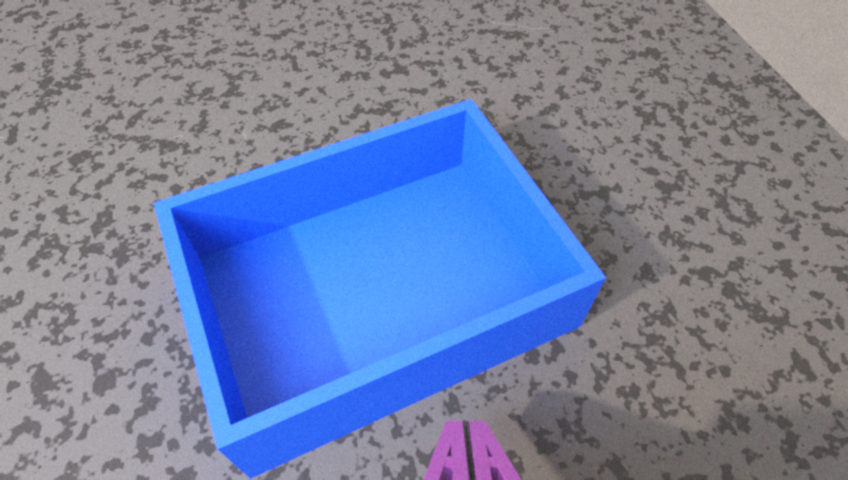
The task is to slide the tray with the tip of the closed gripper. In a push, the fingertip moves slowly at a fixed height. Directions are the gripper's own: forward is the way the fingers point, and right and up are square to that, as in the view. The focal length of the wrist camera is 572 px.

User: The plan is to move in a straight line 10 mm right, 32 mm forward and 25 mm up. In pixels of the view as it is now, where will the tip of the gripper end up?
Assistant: (494, 288)

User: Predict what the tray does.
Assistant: It slides, and turns counterclockwise by about 15° (seen from above).
